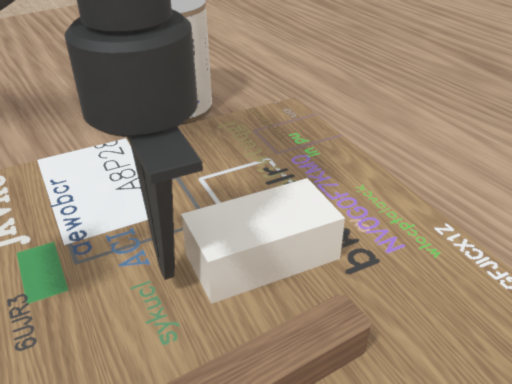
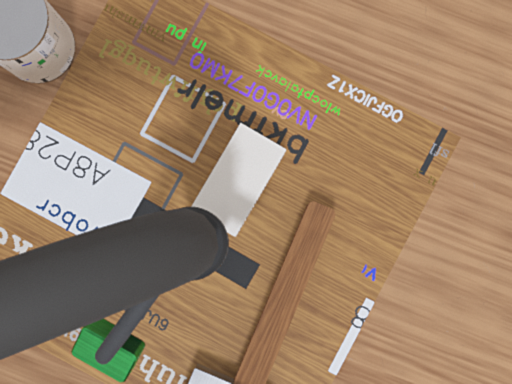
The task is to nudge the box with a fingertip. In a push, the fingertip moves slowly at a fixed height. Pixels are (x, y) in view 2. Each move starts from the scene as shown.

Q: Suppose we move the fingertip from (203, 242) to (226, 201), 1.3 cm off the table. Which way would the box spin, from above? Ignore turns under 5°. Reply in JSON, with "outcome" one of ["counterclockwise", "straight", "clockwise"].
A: {"outcome": "straight"}

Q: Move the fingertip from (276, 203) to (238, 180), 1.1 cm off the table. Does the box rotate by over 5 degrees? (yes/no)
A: no

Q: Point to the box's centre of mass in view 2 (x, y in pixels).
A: (238, 181)

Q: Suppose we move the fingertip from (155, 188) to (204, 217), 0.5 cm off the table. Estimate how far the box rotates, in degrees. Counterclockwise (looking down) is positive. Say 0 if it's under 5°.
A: 24

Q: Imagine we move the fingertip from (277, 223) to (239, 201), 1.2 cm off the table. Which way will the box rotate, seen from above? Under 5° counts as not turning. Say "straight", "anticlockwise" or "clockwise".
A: clockwise

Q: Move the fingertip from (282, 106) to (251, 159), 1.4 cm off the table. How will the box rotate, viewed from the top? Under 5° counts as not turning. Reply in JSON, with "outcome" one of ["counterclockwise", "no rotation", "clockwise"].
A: {"outcome": "no rotation"}
